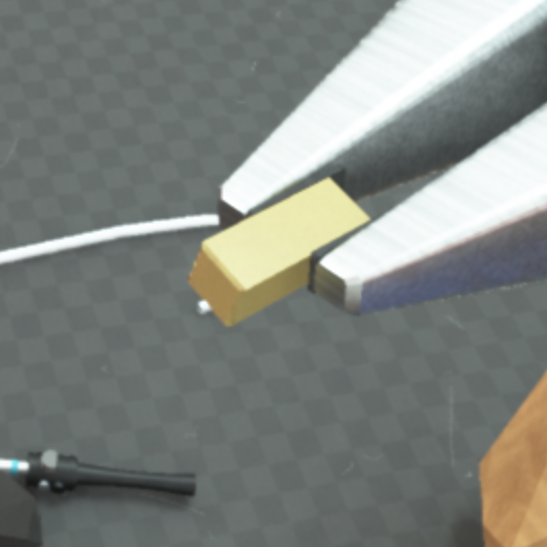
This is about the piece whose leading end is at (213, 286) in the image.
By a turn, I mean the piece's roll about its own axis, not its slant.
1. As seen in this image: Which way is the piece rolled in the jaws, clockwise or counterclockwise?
Clockwise
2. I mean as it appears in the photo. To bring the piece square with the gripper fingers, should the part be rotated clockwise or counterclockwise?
Counterclockwise
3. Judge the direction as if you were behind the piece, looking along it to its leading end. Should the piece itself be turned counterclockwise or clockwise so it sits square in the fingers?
Clockwise
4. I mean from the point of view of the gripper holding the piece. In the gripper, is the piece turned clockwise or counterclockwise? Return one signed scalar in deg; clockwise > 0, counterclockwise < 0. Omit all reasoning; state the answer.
-19
